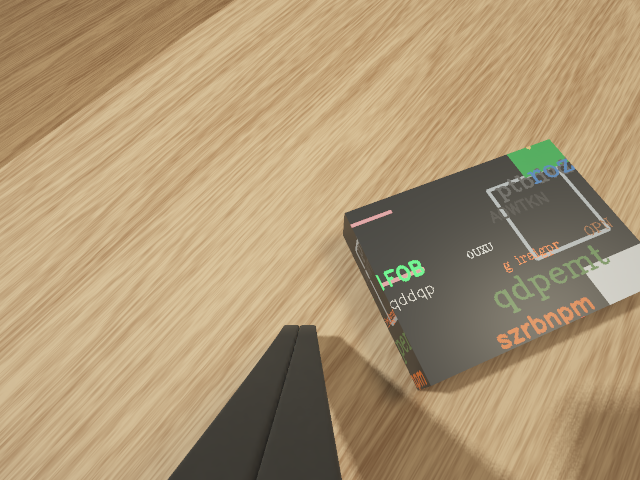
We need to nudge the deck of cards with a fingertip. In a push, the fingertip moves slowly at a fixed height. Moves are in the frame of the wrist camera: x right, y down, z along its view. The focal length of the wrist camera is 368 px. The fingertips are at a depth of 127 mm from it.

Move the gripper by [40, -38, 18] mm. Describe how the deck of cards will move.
It slides, and turns clockwise by about 20° (seen from above).
